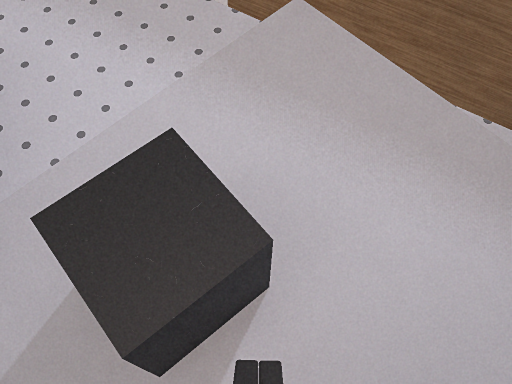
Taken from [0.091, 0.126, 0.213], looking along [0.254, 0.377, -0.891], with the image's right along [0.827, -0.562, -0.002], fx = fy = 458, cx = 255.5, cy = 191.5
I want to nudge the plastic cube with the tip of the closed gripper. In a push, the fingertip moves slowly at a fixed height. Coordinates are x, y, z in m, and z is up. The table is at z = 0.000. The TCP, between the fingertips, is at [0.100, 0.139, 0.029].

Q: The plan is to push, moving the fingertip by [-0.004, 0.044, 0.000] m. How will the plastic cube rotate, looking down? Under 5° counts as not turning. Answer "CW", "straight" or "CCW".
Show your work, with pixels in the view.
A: The push goes from [258, 378] to [189, 288].
In the view, it goes mostly up.
The center of mass is at [165, 257].
The push's line passes through the center of mass.
Pushing up, through the center of mass, slides it with almost no turn.
Answer: straight
